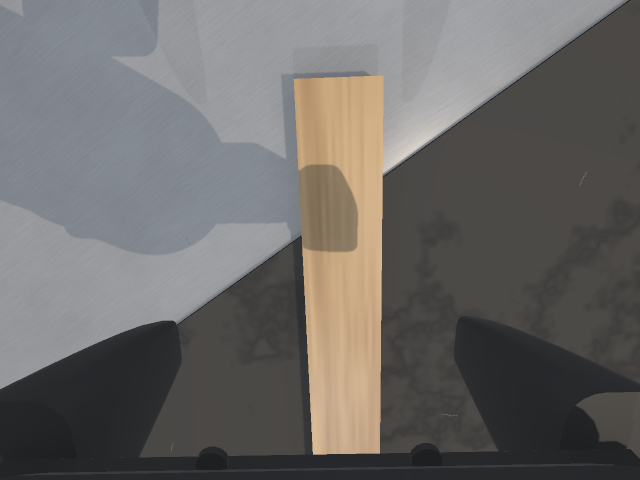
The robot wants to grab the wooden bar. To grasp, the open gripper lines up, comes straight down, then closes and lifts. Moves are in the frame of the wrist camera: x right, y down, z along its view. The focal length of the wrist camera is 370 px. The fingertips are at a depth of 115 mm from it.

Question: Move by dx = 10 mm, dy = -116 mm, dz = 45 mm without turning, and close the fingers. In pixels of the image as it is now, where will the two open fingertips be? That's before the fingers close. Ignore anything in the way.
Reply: (242, 42) and (440, 41)

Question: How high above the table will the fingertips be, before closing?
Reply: 9 mm

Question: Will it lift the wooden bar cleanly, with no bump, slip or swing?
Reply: No.

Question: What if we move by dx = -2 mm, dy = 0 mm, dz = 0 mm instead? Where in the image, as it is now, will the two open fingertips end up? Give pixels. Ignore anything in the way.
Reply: (175, 342) and (450, 338)

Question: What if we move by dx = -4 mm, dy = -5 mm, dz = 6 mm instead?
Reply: (174, 322) and (434, 318)
